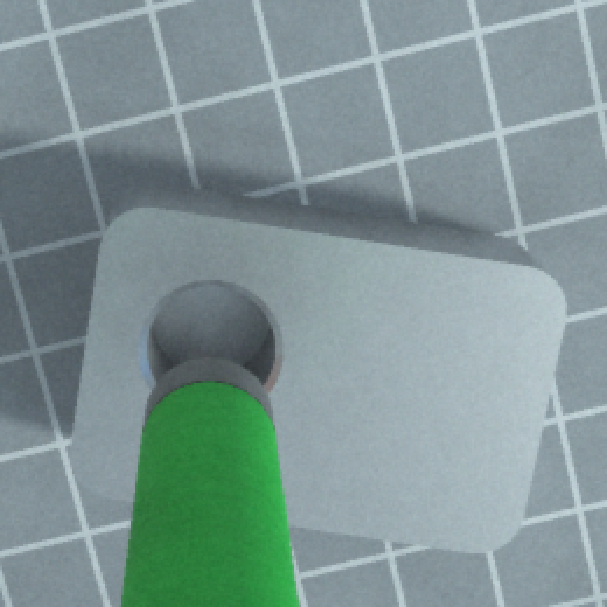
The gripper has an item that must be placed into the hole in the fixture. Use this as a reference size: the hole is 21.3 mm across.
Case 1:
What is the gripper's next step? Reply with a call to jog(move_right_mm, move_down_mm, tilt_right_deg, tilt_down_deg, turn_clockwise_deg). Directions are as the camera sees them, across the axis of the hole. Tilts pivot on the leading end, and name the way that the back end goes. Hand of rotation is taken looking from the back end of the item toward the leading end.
jog(0.4, -0.1, 0, 0, 0)
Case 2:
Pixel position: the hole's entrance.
[211, 351]
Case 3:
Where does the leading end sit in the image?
[208, 418]
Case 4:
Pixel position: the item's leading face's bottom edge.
[208, 472]
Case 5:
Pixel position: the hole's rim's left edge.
[146, 351]
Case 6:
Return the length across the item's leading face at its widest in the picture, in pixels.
114
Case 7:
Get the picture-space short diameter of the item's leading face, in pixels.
109
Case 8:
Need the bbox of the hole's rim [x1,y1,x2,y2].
[146, 287, 276, 413]
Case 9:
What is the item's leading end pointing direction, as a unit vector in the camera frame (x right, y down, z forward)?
[0.01, -0.25, 0.97]
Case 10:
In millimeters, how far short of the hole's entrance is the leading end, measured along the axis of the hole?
Hard to tell when looking along the axis: probably 34 to 64 mm. A look from the side would settle it.
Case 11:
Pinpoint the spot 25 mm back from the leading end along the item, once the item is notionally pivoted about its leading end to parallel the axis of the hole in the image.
[208, 470]
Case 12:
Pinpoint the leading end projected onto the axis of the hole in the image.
[211, 417]
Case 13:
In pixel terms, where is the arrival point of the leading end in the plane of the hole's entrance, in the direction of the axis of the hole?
[208, 351]
